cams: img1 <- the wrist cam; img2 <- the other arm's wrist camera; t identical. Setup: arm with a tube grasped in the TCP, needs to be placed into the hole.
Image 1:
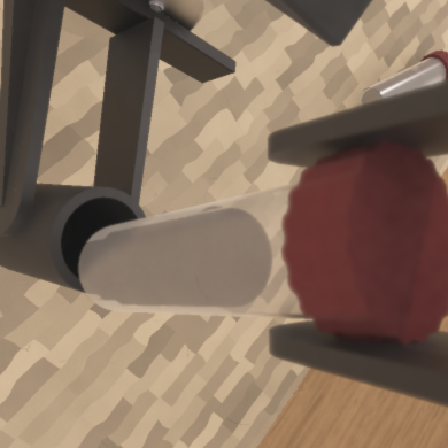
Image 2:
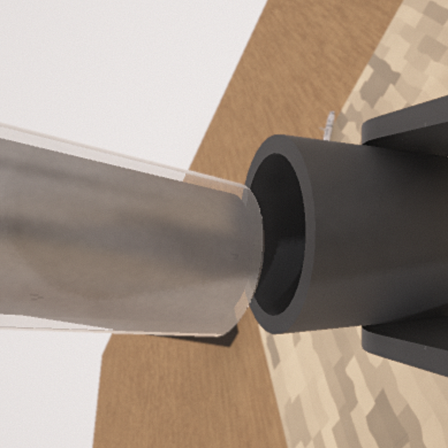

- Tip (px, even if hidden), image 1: [121, 267]
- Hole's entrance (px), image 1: [104, 241]
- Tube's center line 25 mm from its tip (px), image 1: [166, 263]
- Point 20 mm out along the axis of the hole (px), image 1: [146, 248]
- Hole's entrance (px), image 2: [270, 234]
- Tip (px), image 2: [228, 258]
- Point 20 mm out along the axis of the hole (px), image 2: [128, 232]
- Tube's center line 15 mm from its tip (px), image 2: [130, 245]
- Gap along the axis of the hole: 5 mm
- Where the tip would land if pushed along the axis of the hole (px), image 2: [255, 258]
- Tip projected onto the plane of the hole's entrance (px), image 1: [112, 265]

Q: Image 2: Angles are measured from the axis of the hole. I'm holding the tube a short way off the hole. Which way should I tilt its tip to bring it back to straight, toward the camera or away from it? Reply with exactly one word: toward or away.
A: toward

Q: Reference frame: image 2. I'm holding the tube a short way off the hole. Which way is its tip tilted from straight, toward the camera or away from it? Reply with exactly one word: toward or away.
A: away

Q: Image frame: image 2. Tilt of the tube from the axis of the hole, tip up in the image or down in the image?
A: Down

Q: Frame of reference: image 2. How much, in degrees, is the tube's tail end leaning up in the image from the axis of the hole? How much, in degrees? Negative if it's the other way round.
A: 9

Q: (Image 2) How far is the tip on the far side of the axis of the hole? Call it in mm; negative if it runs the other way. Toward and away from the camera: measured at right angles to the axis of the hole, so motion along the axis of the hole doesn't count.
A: 7

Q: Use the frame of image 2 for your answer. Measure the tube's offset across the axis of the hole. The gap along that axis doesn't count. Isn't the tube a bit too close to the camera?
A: No

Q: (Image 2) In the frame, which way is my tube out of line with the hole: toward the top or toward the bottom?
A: bottom

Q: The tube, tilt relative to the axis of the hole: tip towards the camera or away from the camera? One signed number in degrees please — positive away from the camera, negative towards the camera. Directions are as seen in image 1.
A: 9

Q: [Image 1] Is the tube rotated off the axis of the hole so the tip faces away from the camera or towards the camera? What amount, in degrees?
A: 9° away
